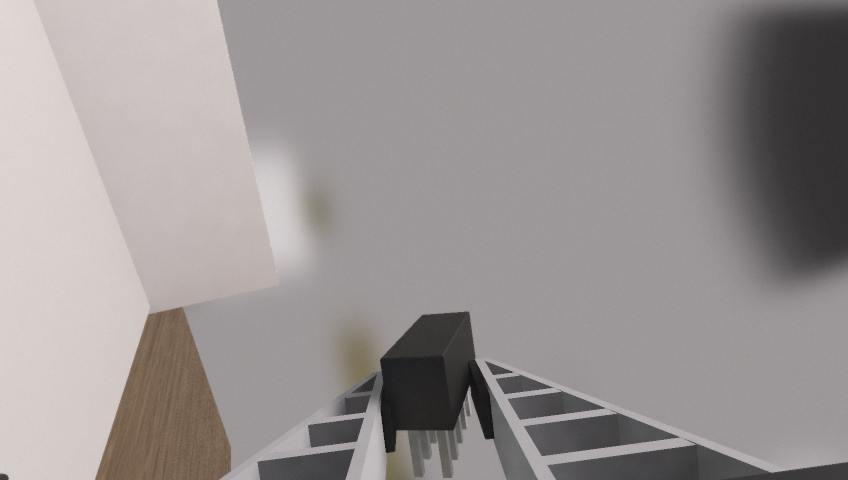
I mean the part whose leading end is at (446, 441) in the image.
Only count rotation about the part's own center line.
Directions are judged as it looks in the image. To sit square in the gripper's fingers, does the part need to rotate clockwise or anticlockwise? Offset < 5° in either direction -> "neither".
Anticlockwise
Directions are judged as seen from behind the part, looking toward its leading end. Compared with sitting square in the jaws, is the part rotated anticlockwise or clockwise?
Clockwise
